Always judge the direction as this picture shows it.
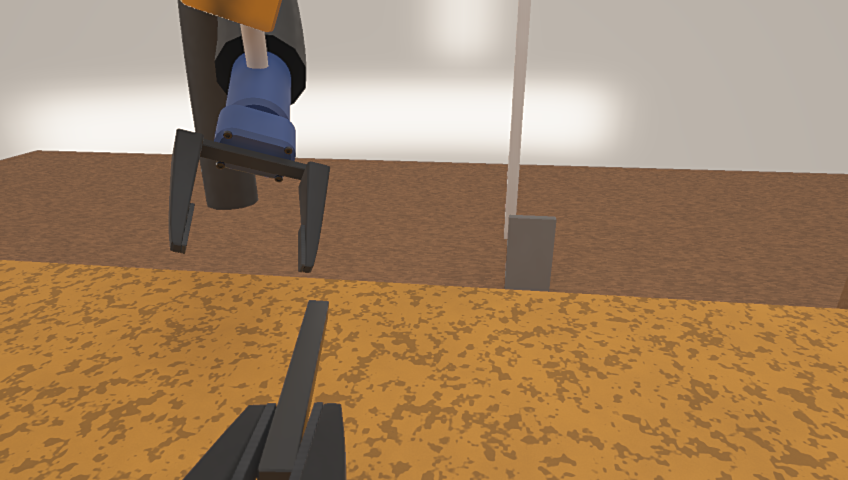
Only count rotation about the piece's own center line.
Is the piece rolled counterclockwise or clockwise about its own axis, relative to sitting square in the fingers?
clockwise
